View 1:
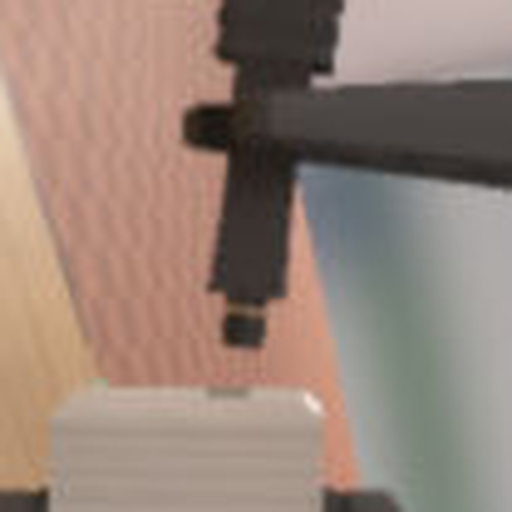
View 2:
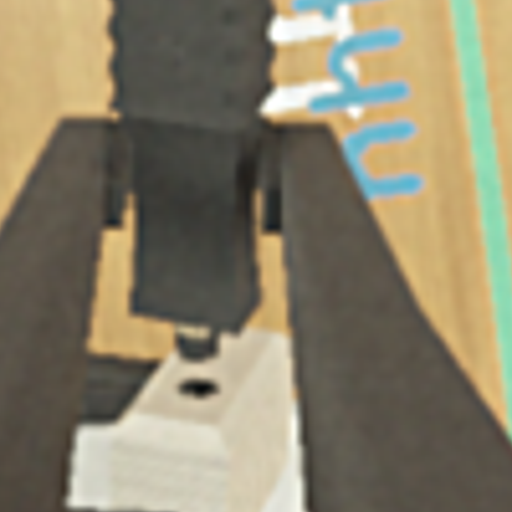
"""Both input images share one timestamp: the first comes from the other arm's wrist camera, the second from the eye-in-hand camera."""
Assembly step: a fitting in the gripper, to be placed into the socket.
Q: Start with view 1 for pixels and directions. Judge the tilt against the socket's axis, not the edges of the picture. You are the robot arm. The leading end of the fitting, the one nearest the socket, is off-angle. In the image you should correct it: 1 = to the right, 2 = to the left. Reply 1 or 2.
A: 1
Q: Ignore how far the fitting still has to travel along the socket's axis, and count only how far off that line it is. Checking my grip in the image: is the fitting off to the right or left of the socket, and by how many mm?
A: Right, 1.3 mm
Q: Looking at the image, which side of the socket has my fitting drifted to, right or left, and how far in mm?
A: Right, 1.3 mm
